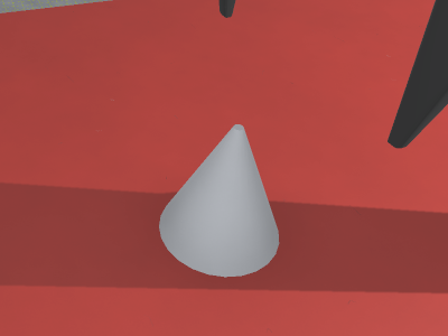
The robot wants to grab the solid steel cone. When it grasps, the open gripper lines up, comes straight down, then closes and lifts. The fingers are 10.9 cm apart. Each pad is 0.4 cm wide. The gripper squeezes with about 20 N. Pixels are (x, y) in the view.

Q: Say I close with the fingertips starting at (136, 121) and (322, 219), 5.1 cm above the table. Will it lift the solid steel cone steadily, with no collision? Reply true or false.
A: false
